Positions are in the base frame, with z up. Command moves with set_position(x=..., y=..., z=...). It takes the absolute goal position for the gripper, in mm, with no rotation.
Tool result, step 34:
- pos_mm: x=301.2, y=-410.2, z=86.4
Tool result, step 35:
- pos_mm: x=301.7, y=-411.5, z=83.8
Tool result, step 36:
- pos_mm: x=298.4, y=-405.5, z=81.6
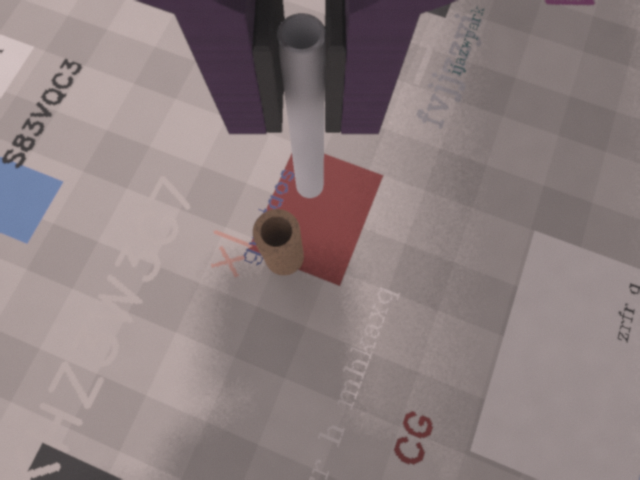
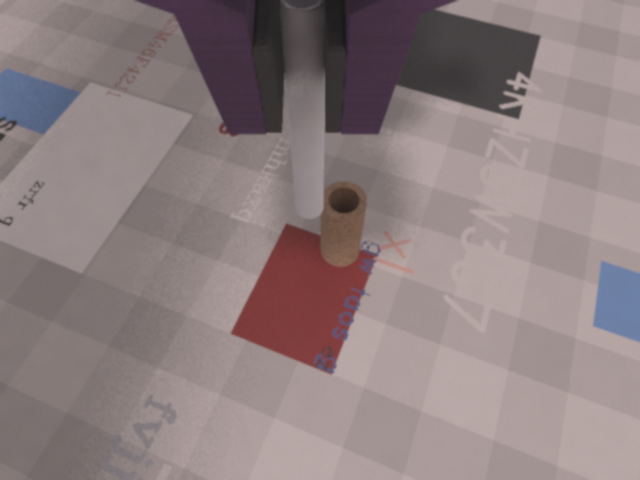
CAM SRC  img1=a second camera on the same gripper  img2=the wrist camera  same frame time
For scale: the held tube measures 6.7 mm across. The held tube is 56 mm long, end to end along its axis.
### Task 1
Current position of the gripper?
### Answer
x=298.4, y=-405.5, z=81.6
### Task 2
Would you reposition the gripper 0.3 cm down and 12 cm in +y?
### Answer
set_position(x=298.4, y=-285.5, z=78.6)
